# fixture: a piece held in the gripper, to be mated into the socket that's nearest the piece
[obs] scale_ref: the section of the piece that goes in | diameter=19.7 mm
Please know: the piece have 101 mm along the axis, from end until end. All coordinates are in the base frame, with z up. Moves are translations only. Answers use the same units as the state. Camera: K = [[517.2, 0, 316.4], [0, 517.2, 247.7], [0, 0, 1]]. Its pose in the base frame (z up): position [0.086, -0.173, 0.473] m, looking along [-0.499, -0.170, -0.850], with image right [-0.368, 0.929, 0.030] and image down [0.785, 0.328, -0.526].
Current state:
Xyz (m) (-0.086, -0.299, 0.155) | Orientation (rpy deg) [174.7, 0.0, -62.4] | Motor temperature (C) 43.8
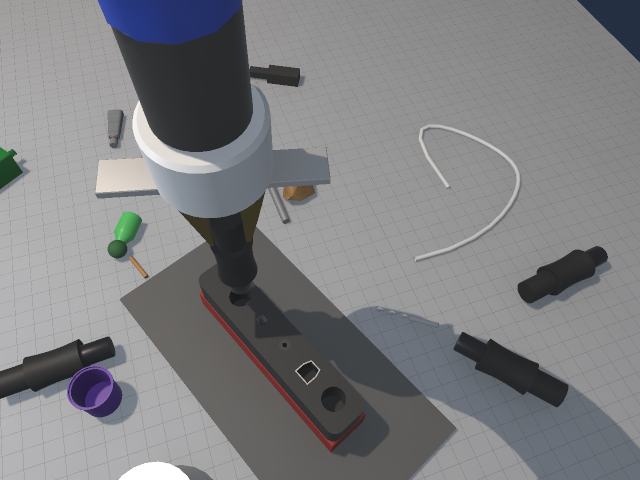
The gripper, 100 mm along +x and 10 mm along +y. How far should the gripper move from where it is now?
(0.100, 0.010, 0.000)
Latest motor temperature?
43.8 C
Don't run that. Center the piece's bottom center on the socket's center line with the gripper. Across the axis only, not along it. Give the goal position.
(-0.085, -0.301, 0.155)
